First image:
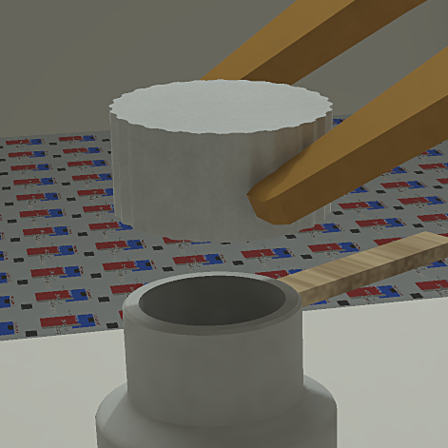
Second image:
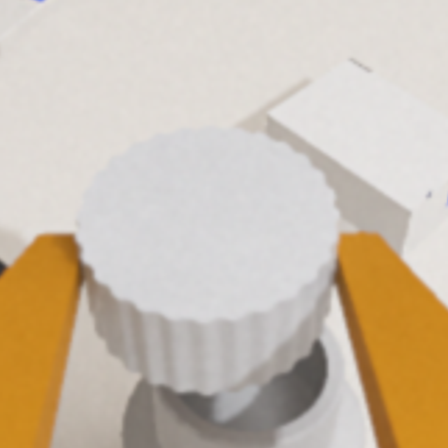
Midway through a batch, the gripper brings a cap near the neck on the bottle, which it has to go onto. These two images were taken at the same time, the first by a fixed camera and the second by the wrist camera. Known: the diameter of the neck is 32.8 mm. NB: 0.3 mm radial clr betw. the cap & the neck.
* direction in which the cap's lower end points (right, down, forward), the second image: [0.04, 0.80, 0.60]
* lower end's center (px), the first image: x=223, y=206
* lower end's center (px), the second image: x=210, y=292
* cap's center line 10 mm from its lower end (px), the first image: x=222, y=150
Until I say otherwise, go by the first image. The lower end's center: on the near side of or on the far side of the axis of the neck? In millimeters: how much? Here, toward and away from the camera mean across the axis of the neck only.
6 mm to the near side
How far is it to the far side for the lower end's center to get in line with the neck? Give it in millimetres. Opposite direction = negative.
6
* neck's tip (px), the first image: x=212, y=299
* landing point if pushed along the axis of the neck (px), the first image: x=227, y=311
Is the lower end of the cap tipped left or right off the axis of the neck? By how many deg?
1.0 deg left
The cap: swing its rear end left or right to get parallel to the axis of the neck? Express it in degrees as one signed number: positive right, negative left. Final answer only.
-1.0
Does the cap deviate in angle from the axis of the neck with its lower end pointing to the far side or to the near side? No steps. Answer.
far side
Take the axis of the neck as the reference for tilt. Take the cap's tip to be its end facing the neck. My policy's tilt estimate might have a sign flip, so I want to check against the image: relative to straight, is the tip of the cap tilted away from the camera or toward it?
The tip is tilted away from the camera.
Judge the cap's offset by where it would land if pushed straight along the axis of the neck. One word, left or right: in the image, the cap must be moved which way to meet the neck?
left
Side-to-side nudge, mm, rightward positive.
-3 mm
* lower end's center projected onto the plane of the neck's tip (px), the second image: x=208, y=361
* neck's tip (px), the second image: x=249, y=364
